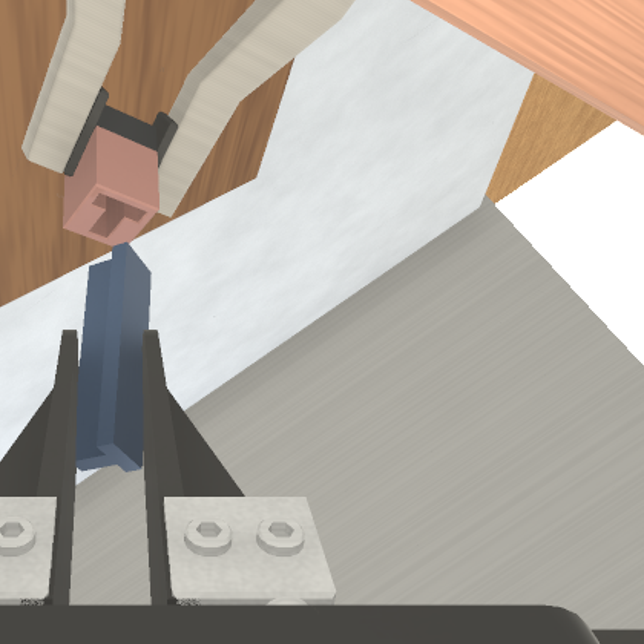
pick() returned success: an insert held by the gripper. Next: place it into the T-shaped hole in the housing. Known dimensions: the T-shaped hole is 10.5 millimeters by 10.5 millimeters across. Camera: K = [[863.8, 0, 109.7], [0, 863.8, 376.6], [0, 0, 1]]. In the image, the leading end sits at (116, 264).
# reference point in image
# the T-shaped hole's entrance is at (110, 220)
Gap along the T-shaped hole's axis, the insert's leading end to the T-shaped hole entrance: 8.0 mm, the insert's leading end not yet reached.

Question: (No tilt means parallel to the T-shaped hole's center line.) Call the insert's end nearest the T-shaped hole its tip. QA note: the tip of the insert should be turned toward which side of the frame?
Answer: Left
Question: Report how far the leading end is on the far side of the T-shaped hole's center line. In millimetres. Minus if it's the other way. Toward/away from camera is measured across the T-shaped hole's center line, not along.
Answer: 4.2
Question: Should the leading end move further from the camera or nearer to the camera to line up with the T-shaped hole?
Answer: nearer
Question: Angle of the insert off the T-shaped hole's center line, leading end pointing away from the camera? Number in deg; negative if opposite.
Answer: 0
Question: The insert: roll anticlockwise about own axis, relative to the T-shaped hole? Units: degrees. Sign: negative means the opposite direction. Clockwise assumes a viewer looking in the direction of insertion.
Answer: -32
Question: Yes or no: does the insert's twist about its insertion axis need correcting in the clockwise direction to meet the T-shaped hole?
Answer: No
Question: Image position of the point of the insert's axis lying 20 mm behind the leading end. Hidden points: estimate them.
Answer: (110, 348)
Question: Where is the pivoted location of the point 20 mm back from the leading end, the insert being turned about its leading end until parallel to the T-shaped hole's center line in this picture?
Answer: (116, 348)
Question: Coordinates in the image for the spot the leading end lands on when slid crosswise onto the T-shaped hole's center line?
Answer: (110, 250)
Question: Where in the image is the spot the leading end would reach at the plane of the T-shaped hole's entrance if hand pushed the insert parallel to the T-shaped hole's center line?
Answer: (116, 234)
